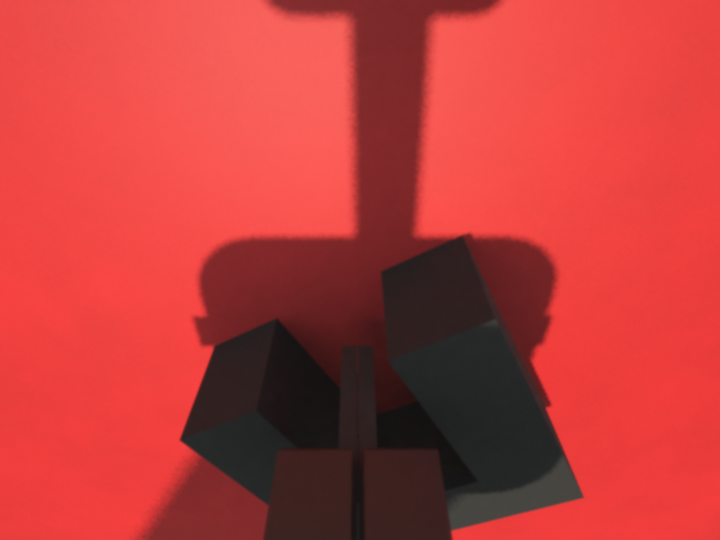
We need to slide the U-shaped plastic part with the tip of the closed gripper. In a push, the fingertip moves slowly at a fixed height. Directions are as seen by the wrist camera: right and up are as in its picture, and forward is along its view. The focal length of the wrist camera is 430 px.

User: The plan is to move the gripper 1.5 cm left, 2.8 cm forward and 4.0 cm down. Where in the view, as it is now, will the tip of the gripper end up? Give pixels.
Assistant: (311, 475)

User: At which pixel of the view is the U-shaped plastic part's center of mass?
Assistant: (400, 427)

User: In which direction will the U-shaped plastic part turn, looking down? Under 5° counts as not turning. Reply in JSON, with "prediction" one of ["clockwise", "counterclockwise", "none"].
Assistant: {"prediction": "counterclockwise"}

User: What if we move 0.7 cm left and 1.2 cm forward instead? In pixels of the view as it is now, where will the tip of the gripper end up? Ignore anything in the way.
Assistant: (333, 362)

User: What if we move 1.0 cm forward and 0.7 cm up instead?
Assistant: (357, 337)
